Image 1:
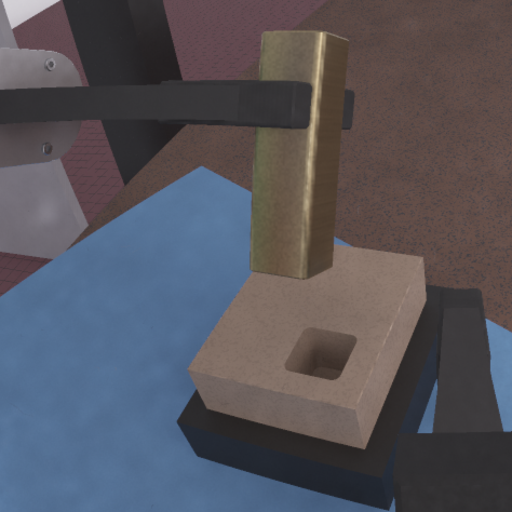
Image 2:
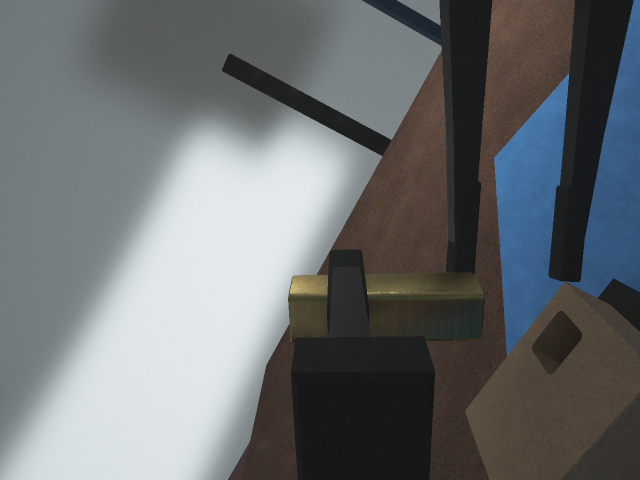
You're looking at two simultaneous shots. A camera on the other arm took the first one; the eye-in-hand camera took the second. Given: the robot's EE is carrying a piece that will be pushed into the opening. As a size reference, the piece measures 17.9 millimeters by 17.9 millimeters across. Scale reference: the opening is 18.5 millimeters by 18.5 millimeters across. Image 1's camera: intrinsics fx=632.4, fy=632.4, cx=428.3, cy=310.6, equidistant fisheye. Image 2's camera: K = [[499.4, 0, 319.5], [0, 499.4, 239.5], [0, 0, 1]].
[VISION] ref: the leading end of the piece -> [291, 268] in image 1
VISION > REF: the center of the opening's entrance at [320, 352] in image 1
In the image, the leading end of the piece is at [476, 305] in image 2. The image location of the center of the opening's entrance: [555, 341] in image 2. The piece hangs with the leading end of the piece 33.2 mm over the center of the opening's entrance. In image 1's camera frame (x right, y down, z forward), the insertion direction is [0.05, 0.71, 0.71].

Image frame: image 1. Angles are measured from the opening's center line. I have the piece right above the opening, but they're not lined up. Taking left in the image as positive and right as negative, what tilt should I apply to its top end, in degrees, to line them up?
15.9°
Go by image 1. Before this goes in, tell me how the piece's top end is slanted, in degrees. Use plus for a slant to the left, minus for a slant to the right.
-15.9°
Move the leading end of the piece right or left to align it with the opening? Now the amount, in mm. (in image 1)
right, 2.1 mm
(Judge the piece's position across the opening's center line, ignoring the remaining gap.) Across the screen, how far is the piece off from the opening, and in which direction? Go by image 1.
2.1 mm to the left
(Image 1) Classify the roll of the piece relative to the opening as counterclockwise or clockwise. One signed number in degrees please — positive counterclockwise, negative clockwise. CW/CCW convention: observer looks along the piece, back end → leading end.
0.0
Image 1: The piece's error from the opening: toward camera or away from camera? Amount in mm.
Away from camera, 1.6 mm.
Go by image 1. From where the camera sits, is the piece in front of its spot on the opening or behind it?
behind
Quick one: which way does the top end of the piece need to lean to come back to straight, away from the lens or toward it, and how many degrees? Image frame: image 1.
Toward the lens, 24.9°
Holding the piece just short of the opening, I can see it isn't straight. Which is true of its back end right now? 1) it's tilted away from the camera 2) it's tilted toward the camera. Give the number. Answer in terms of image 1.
1
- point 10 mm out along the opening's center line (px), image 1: [315, 330]
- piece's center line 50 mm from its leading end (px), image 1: [302, 80]
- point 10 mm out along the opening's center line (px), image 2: [531, 329]
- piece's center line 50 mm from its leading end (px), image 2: [327, 307]
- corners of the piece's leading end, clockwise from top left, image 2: [471, 271], [485, 293], [481, 341], [468, 315]
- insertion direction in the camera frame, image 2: [0.89, 0.44, 0.13]
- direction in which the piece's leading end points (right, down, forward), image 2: [1.00, -0.02, -0.04]
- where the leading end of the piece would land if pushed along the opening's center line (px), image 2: [558, 346]
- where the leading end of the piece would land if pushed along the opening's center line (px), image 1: [313, 350]
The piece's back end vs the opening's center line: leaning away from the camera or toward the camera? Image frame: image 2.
away
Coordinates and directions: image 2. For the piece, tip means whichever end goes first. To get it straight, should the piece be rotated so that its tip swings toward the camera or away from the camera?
Away from the camera
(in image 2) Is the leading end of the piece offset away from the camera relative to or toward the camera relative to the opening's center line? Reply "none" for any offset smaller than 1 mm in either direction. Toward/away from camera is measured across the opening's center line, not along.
toward
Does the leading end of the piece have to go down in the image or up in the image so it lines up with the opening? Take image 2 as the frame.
up
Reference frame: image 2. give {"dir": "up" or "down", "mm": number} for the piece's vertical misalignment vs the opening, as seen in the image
{"dir": "down", "mm": 0.9}
